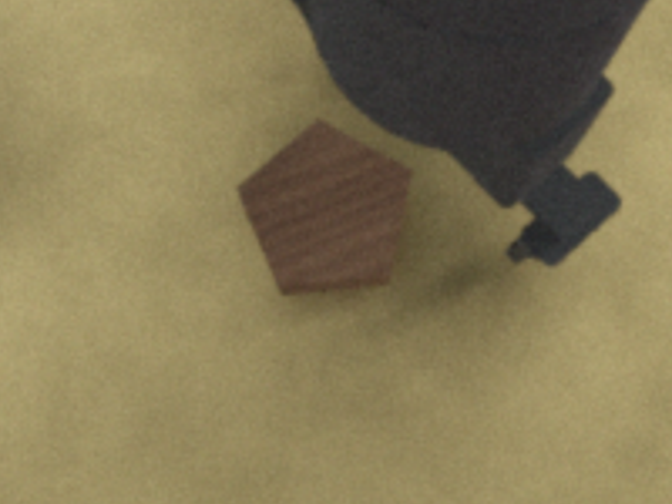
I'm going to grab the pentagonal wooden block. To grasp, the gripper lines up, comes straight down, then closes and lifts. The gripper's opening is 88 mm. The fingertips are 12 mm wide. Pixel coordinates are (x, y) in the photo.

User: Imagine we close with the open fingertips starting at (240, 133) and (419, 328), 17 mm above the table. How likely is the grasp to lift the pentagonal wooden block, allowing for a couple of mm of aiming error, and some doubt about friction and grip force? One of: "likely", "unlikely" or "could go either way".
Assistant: could go either way
